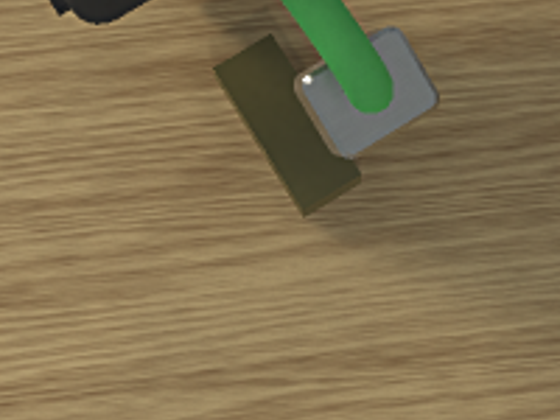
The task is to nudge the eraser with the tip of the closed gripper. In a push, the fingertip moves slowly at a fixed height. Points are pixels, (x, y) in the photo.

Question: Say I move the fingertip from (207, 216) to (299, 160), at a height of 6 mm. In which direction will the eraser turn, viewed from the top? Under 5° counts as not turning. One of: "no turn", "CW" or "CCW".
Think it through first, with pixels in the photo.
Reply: In the photo, it goes mostly right.
The center of mass is at (287, 125).
The push's line passes below the center of mass.
Pushing right, below the center of mass, turns it counterclockwise.
Answer: CCW
